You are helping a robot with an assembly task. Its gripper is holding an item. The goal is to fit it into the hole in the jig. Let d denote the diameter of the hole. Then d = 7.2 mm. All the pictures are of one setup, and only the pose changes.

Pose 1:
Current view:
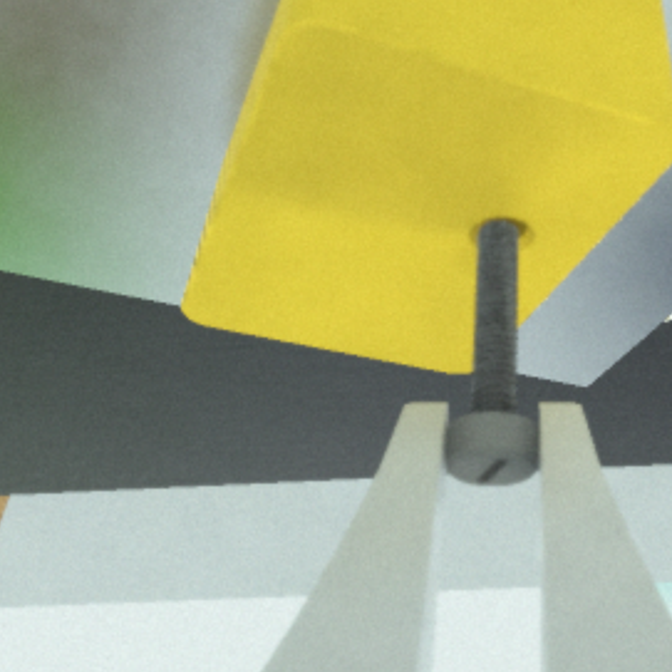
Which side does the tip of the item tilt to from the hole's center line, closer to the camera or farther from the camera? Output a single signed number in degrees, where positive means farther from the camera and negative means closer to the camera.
0
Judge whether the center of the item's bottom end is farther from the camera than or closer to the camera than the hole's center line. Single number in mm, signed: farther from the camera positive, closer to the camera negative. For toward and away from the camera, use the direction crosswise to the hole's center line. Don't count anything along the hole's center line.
-1.5
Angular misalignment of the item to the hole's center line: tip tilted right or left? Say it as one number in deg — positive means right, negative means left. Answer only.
0
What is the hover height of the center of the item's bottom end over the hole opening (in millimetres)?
0.1 mm

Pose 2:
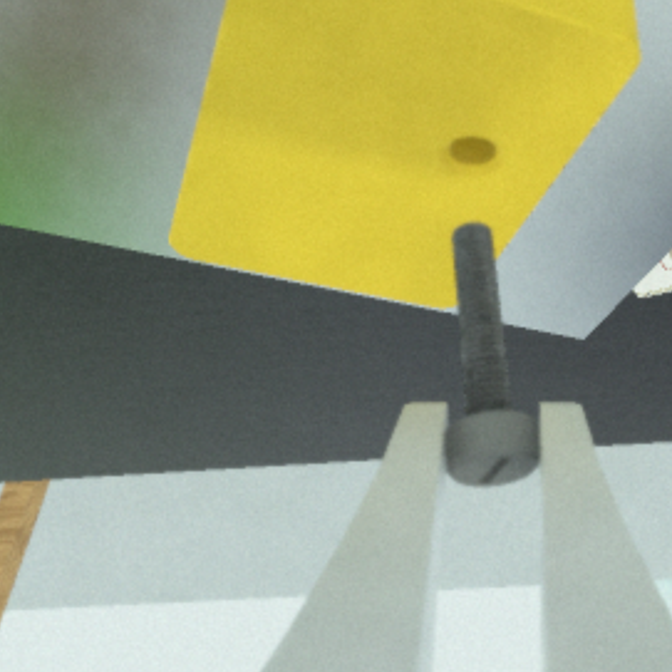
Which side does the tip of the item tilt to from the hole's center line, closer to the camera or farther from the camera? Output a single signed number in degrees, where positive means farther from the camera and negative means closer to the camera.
1
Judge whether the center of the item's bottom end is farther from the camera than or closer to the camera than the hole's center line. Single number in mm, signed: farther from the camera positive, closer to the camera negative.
3.9
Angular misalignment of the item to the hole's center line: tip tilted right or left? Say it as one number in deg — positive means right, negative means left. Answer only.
-7
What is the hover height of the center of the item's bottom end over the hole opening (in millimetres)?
10.7 mm

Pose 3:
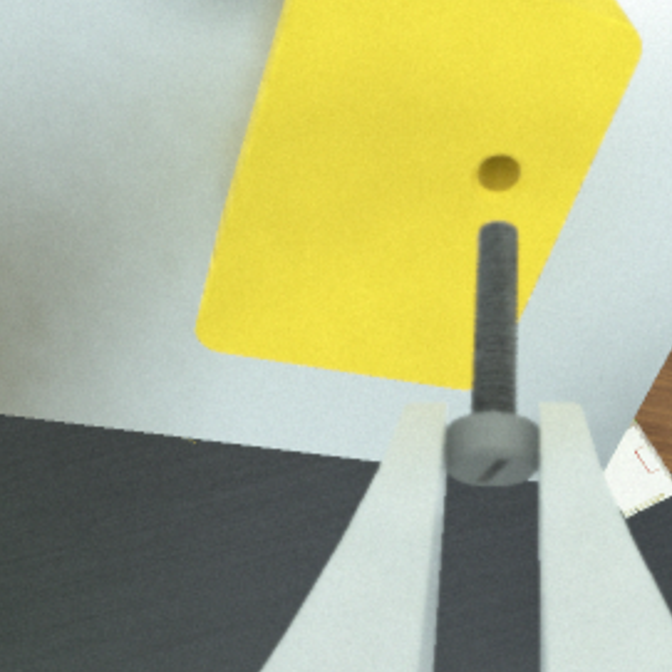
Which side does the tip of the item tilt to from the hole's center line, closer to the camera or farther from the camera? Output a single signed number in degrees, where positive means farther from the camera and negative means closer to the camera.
-18
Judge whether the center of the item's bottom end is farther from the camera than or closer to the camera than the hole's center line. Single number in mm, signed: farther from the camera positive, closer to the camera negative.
-2.3
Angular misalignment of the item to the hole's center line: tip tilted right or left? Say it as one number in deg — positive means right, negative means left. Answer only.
12
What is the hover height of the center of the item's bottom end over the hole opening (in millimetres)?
16.5 mm

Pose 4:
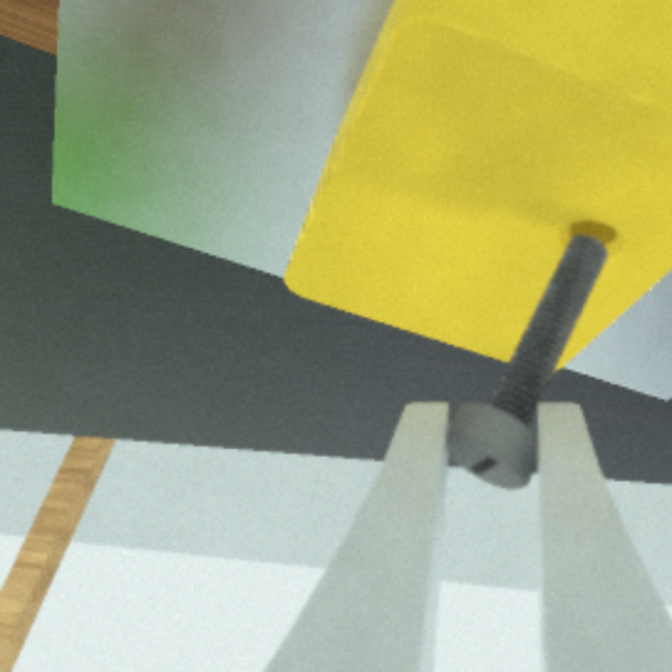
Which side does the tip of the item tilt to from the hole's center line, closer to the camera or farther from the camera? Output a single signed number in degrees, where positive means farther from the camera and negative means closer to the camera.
0
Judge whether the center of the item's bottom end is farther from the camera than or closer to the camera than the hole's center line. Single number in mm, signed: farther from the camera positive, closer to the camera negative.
-3.4
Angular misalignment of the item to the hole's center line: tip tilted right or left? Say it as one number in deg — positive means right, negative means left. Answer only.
17
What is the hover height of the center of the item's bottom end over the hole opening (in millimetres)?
3.4 mm

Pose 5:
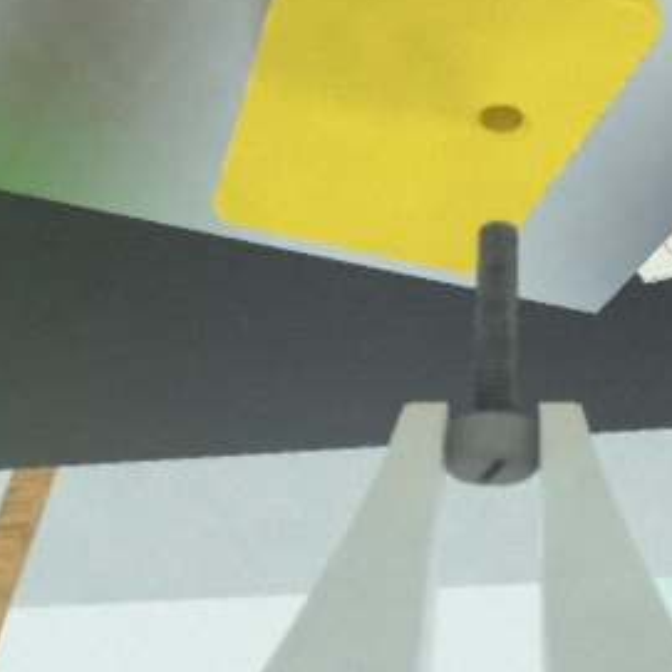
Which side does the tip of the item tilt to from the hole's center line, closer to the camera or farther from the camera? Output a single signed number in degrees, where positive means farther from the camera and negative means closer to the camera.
0
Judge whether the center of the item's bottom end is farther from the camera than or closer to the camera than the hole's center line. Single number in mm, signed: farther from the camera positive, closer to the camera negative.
0.0
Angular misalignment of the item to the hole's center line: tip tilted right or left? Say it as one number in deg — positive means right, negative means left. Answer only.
0
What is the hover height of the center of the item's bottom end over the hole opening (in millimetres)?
20.0 mm

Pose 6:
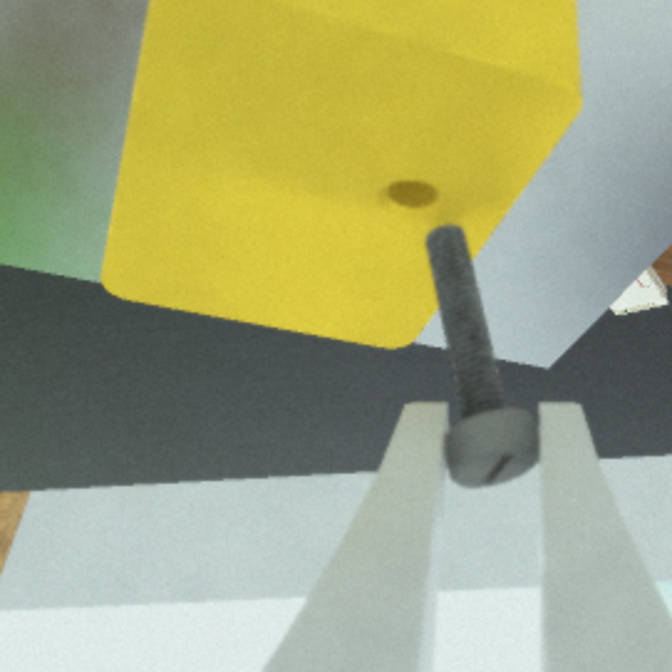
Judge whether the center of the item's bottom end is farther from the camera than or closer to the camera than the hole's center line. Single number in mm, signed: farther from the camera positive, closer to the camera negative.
3.1
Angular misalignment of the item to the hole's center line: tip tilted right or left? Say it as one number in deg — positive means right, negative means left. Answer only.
-14
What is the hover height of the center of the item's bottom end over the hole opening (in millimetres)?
3.4 mm

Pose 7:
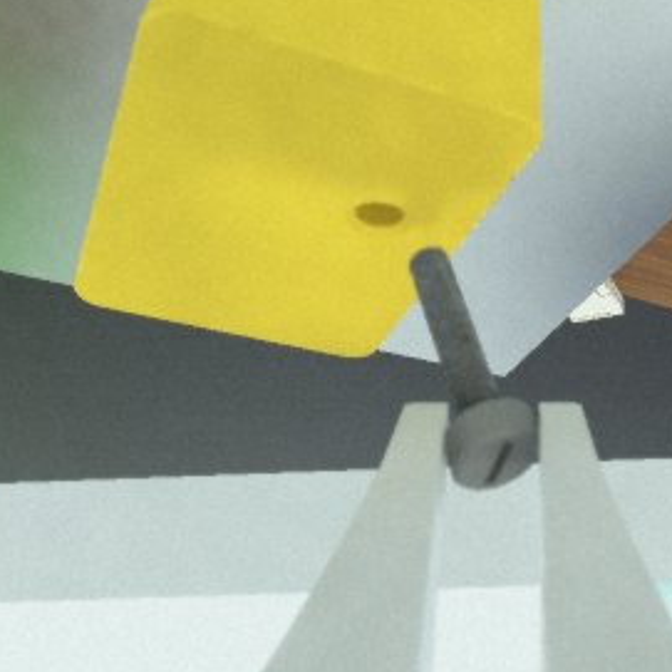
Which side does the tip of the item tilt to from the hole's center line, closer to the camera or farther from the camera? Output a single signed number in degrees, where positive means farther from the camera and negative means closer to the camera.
13
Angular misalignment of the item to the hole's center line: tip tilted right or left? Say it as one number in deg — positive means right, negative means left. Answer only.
-18
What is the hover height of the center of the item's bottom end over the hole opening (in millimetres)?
6.6 mm

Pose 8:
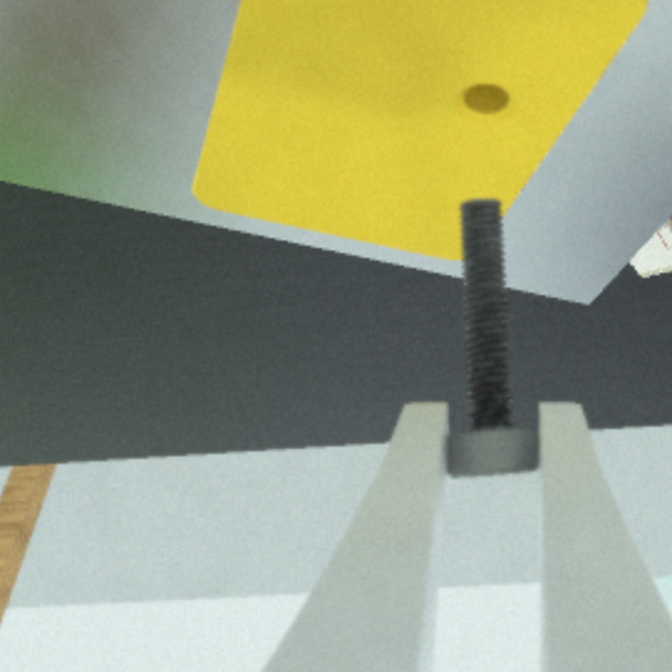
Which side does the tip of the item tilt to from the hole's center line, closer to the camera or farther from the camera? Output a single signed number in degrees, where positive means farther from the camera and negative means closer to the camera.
-20
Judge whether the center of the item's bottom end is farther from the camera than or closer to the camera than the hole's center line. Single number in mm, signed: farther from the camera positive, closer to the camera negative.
-4.7
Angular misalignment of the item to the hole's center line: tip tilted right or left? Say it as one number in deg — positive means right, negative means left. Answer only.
-5
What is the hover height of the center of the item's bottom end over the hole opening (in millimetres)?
21.9 mm
